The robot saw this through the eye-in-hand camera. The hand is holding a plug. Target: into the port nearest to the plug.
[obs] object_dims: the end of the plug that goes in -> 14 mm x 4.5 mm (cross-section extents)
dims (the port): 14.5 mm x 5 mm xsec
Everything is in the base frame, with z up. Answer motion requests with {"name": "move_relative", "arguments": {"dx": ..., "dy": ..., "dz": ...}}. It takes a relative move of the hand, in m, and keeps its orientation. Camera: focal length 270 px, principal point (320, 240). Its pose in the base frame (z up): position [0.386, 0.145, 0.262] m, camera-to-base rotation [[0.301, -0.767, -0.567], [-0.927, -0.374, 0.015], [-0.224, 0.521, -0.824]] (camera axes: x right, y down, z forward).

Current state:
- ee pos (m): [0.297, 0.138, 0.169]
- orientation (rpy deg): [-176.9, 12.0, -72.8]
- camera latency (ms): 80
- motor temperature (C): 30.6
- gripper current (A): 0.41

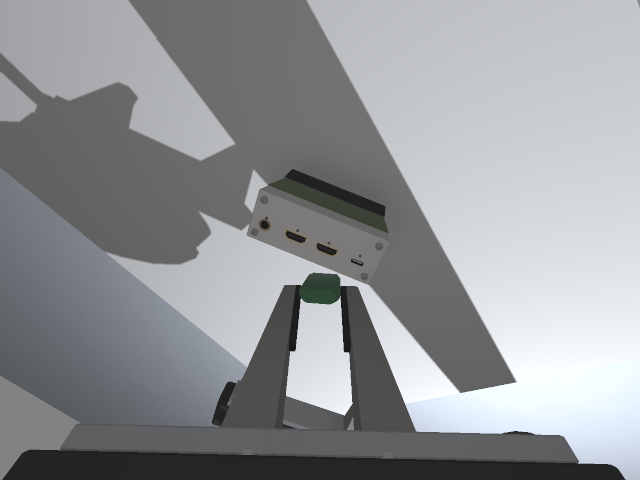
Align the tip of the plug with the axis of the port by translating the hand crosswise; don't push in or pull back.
{"name": "move_relative", "arguments": {"dx": 0.001, "dy": 0.004, "dz": 0.000}}
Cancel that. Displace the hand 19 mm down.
{"name": "move_relative", "arguments": {"dx": 0.000, "dy": 0.000, "dz": -0.019}}
